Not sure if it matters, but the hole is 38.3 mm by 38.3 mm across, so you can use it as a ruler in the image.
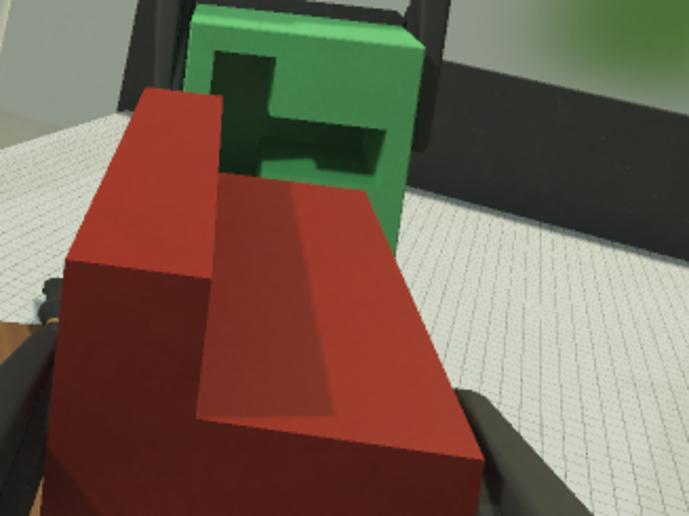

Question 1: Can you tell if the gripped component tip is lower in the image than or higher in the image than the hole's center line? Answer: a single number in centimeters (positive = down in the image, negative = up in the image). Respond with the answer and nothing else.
-0.23
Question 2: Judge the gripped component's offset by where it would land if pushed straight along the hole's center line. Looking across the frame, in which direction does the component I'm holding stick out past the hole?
To the left.
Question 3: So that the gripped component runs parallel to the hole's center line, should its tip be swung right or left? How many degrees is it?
0°
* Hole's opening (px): (293, 147)
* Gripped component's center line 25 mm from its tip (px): (248, 264)
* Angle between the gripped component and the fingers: 1°
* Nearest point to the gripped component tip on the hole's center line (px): (308, 226)
